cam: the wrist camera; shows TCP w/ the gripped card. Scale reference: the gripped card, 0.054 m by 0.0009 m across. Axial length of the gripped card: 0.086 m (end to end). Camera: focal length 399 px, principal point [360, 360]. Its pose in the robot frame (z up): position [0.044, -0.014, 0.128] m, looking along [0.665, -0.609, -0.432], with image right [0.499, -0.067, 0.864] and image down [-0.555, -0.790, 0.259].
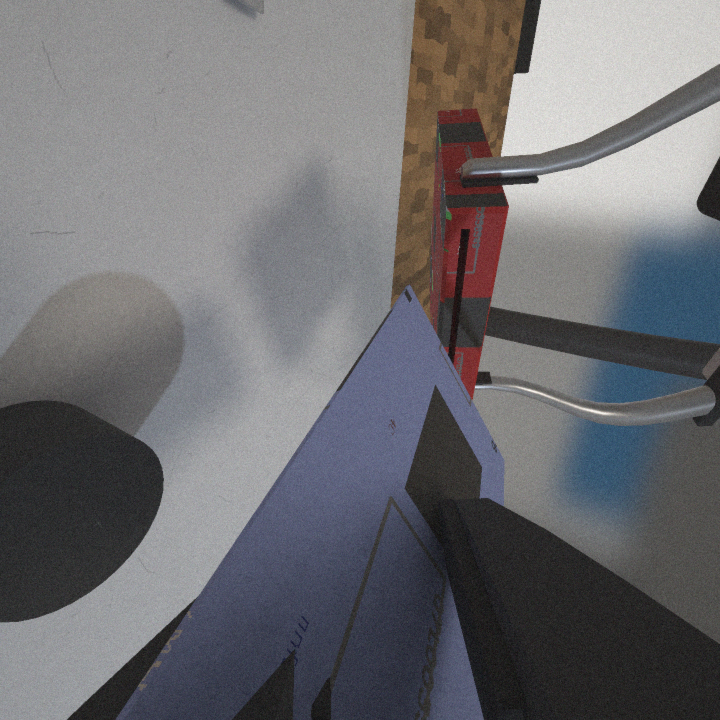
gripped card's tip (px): [459, 379]
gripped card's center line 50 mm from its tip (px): [423, 554]
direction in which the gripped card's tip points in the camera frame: [0.31, -0.47, 0.83]
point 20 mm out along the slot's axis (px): [460, 372]
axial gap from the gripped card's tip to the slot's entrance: 20.6 mm
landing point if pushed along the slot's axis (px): [454, 324]
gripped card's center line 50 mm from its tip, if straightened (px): [479, 609]
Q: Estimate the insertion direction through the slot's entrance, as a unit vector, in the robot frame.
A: [0.91, 0.15, -0.39]
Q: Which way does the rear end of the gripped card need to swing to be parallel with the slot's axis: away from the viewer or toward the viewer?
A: away
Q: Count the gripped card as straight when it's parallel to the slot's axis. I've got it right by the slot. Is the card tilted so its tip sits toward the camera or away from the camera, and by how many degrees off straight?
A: Tip away from the camera, 19°
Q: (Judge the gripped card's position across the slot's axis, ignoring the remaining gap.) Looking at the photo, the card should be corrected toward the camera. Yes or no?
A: Yes
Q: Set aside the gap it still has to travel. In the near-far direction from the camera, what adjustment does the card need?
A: Move it nearer the camera.
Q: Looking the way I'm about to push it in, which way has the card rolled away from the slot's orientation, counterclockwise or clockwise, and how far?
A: Counterclockwise, 31°.
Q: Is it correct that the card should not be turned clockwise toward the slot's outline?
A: No
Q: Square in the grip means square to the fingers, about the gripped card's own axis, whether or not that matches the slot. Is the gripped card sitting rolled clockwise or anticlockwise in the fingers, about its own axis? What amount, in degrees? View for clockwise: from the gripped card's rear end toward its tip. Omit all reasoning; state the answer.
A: anticlockwise, 26 deg
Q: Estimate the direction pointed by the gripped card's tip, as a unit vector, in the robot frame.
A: [0.97, -0.15, -0.21]
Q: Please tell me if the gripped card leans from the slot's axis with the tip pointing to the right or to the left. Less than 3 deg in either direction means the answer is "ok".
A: right
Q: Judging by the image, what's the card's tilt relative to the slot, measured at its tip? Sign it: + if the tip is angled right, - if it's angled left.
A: 8°
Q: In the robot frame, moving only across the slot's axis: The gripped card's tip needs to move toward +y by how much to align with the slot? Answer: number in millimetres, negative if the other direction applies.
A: 1.8
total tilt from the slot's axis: 20 deg
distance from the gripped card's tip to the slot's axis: 1.8 mm
